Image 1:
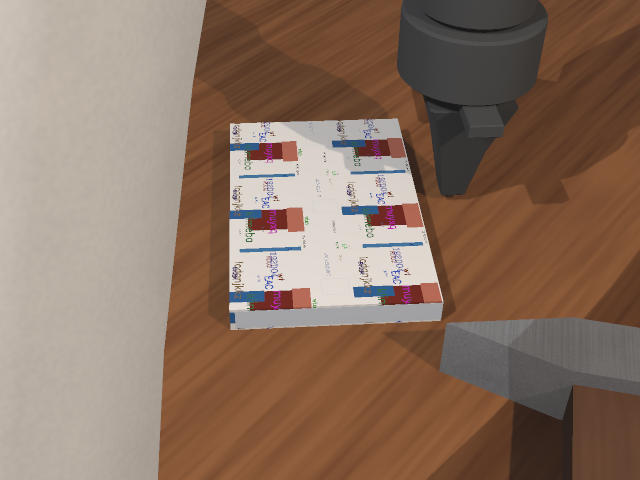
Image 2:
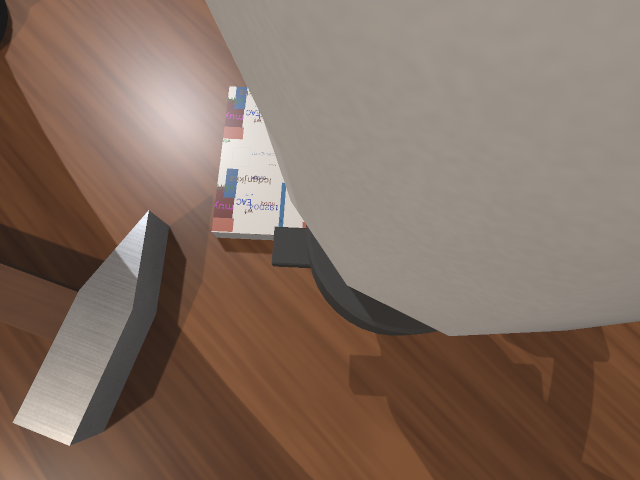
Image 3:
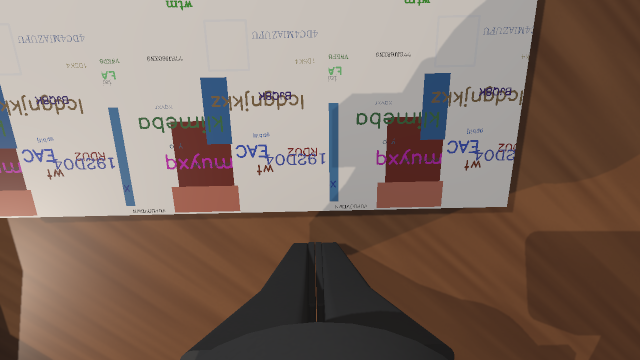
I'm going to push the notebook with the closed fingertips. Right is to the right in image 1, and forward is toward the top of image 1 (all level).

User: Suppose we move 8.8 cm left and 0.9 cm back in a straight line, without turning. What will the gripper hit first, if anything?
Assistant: The notebook
